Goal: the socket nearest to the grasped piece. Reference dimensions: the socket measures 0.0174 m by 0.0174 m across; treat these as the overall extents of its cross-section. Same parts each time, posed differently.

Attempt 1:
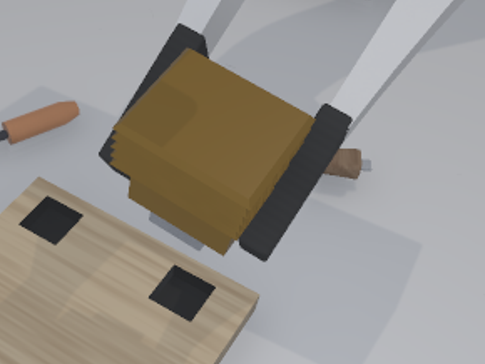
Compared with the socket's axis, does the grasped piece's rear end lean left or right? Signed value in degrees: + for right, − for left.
5
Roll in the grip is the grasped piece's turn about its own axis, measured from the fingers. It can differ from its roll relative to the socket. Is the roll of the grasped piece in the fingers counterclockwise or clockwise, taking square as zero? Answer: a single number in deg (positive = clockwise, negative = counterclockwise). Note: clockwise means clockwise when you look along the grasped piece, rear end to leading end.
0
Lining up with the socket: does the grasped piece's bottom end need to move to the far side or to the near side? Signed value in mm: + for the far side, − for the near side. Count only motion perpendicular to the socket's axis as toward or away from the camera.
2.5
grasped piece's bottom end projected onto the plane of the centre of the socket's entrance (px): [177, 297]

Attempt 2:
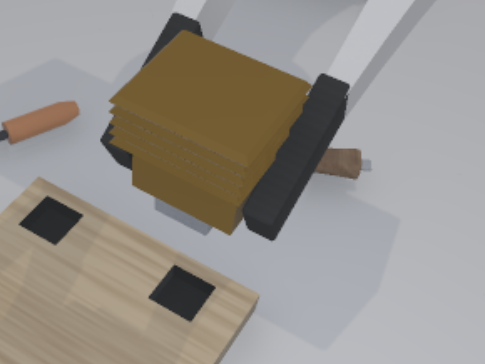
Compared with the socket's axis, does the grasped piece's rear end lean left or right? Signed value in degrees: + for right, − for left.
0
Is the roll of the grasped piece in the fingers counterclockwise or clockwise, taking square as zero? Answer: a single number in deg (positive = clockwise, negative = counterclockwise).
0
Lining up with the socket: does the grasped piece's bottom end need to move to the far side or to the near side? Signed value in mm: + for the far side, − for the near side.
0.0
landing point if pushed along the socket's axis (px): [182, 292]

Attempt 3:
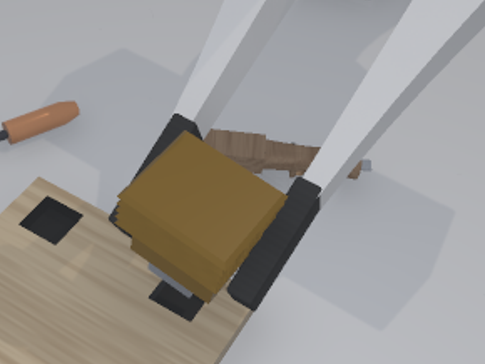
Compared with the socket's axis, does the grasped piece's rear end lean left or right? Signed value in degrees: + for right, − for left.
4
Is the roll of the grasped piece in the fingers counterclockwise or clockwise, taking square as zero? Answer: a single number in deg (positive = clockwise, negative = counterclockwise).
1
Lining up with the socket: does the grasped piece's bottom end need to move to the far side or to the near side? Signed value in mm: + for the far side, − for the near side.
-2.2
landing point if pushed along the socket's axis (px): [180, 286]

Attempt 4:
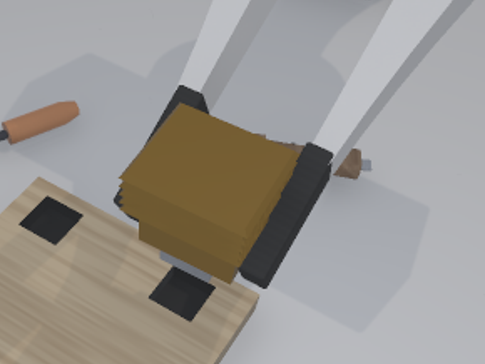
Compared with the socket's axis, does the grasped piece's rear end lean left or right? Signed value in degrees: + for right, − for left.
0
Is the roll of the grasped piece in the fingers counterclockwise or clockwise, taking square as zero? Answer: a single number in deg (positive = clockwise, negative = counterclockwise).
-3
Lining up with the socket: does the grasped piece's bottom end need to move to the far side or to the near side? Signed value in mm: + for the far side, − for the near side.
0.7
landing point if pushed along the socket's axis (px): [189, 295]

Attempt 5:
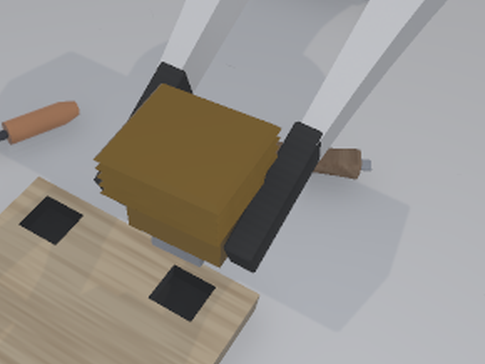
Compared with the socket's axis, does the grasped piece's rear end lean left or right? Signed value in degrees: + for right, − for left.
-6
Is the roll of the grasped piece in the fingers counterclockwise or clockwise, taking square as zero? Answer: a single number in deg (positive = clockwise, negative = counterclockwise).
0
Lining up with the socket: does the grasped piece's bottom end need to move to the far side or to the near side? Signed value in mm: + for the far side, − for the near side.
-0.1
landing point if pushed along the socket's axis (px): [182, 292]

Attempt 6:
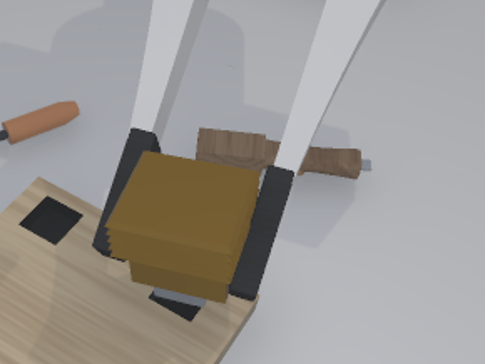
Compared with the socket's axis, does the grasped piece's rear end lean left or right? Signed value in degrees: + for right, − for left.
-6
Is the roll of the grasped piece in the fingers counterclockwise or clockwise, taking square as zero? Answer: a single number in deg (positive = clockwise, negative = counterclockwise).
0
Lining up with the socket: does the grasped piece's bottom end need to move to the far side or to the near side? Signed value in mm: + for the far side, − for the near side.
1.5
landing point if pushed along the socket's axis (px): [184, 296]

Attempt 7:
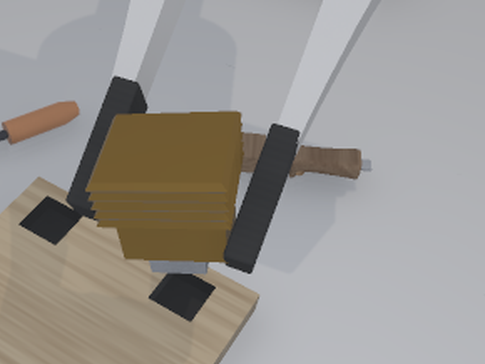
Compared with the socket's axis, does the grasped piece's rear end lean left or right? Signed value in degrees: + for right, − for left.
-13
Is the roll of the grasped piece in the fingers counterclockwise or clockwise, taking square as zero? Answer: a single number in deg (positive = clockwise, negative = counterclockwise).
-11
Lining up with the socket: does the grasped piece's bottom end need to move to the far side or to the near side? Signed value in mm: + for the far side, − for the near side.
2.8
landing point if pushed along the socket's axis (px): [177, 298]

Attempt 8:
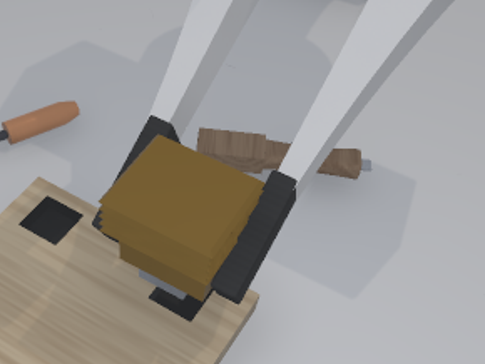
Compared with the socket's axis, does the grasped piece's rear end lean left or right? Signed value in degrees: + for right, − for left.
0
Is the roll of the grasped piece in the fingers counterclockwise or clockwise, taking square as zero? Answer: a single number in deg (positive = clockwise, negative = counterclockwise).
0
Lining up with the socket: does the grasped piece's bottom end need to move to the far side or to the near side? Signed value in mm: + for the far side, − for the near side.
-1.8
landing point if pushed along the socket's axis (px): [171, 286]
